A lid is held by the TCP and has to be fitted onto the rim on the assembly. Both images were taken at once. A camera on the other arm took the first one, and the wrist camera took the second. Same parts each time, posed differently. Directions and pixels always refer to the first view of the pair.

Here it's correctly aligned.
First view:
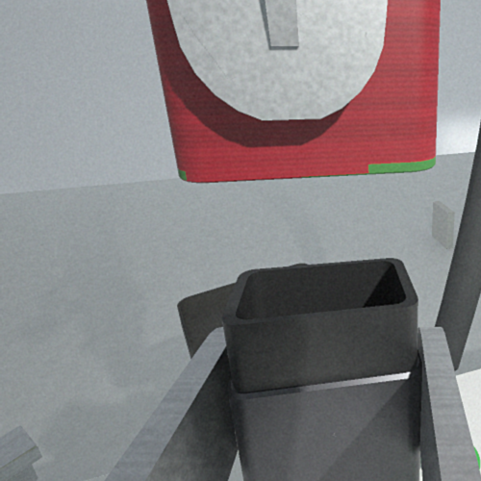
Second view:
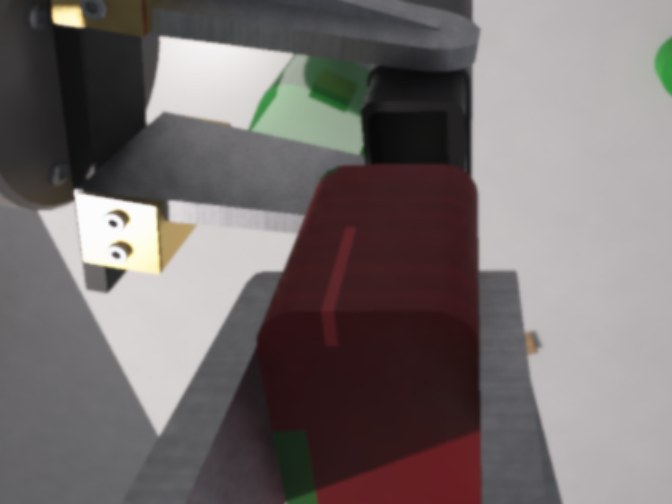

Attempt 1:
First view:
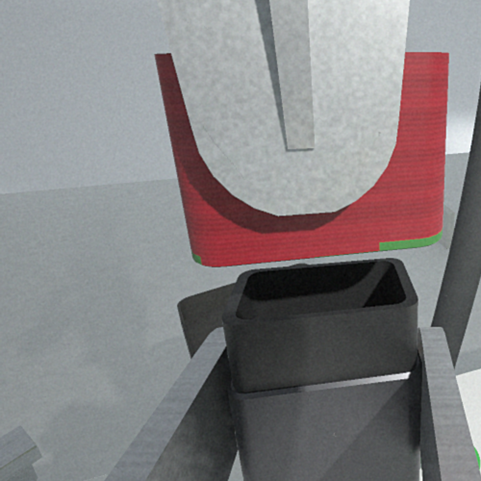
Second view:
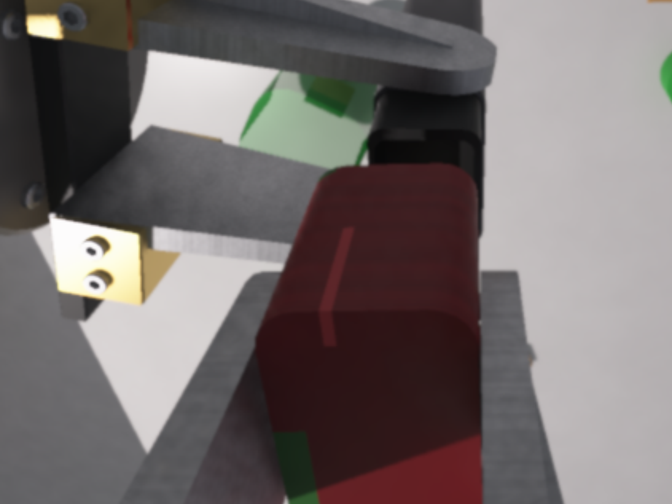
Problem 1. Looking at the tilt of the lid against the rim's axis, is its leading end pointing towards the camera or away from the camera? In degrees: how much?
0.0 degrees
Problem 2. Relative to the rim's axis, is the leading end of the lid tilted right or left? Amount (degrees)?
0.0 degrees
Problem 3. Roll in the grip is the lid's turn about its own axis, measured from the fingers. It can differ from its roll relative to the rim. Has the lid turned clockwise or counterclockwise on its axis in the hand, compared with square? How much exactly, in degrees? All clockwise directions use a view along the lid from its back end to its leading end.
counterclockwise, 0.8 degrees
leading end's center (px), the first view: (322, 227)
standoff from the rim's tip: 12.6 mm
